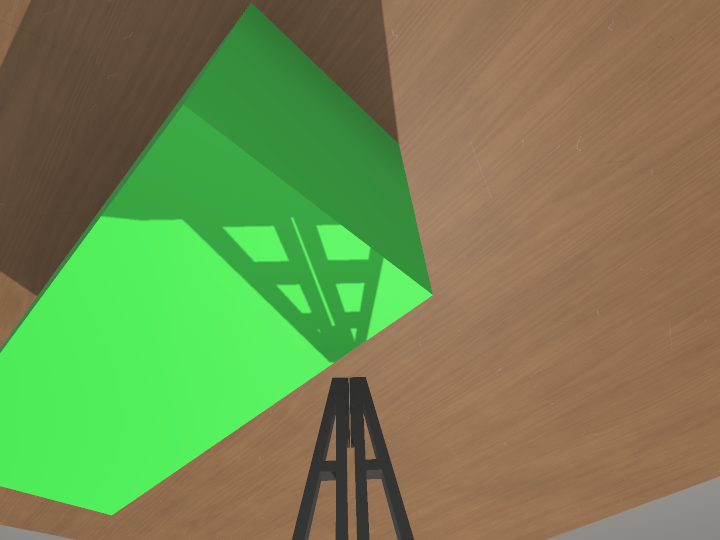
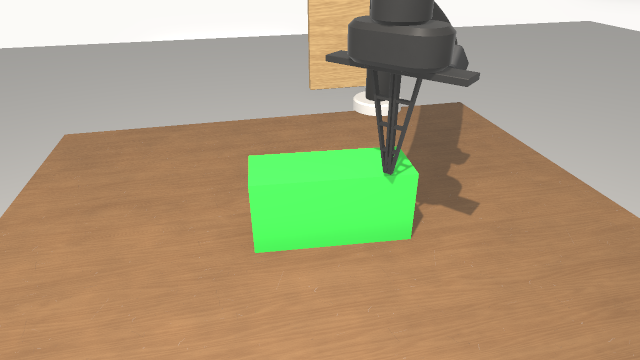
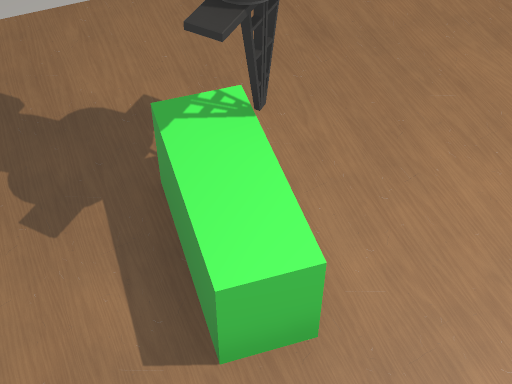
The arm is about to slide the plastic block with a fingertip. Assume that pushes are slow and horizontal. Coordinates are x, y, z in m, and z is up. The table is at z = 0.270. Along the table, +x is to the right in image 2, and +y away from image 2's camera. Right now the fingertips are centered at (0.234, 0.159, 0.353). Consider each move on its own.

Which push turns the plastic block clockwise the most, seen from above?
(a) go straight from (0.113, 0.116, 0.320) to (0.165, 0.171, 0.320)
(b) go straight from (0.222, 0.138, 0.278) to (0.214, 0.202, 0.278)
(a)

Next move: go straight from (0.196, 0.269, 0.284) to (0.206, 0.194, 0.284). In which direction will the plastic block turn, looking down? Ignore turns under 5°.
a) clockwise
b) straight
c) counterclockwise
a

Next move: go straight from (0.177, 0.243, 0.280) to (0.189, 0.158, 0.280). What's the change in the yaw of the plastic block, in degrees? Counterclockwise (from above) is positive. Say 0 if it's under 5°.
-42

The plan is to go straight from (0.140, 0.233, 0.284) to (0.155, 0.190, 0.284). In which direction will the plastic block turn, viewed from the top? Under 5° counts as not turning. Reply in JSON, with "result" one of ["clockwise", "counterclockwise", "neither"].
{"result": "counterclockwise"}

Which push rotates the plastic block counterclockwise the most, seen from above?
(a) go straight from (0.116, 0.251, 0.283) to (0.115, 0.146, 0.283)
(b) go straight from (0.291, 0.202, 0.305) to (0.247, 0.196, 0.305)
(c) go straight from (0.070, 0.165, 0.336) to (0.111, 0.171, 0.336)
(a)

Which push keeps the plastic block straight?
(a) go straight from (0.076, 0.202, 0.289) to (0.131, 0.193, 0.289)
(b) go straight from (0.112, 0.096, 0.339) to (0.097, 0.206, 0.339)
(a)

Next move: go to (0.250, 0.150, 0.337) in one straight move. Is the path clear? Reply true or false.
true

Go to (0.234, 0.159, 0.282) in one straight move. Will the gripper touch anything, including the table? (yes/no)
yes
